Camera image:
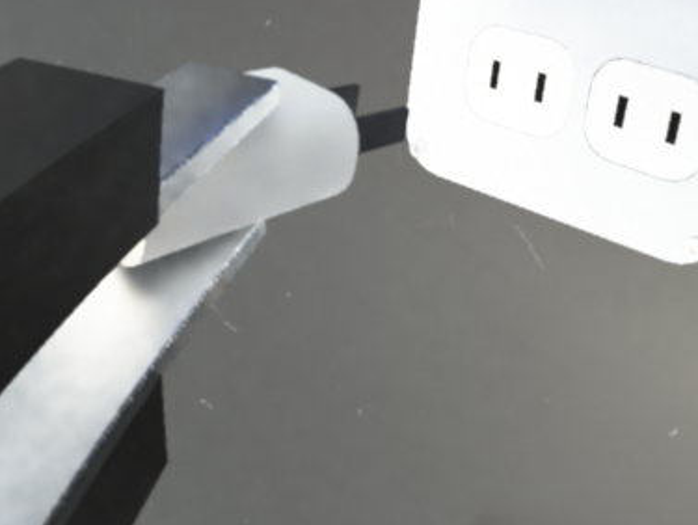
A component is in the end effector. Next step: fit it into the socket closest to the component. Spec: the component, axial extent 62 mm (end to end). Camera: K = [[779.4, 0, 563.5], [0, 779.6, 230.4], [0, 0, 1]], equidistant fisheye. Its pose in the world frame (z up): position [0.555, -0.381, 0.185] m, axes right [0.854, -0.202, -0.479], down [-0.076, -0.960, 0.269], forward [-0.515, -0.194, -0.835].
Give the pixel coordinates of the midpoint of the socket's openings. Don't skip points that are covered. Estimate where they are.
(517, 81)
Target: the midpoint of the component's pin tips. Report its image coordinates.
(380, 111)
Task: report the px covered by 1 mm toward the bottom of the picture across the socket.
4.2
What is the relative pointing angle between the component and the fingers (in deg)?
30
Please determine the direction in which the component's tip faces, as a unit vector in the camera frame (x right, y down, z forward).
[0.48, -0.27, 0.84]
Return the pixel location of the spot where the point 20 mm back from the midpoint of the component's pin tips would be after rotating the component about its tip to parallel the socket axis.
(301, 130)
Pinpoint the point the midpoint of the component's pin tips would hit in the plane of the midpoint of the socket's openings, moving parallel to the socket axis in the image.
(518, 81)
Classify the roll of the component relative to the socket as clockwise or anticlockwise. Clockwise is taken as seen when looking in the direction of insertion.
Clockwise
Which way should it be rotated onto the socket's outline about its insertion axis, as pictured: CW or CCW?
CCW
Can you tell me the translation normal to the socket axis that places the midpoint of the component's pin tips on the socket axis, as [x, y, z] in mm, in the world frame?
[-0.2, 0.1, 0.0]
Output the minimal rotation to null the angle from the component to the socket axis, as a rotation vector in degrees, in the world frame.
[0, 0, 0]
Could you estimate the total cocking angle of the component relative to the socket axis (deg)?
0
